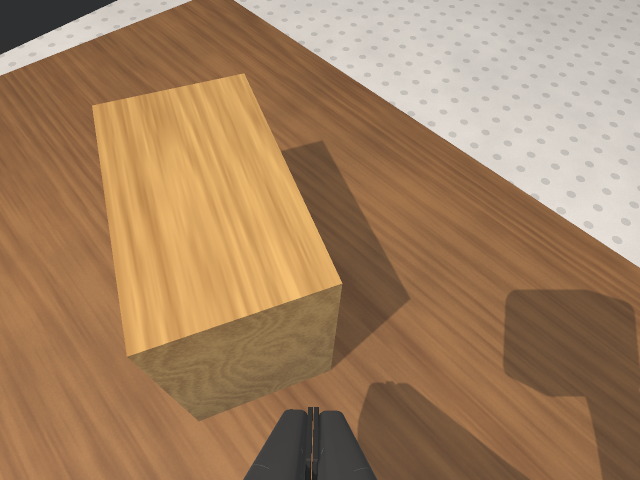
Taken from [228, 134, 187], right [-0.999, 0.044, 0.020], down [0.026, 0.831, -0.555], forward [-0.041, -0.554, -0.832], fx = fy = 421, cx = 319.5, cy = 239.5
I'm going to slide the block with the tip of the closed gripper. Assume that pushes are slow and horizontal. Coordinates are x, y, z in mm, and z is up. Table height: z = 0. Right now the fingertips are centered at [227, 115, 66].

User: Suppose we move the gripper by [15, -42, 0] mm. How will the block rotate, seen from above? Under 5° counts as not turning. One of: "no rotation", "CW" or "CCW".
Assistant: no rotation
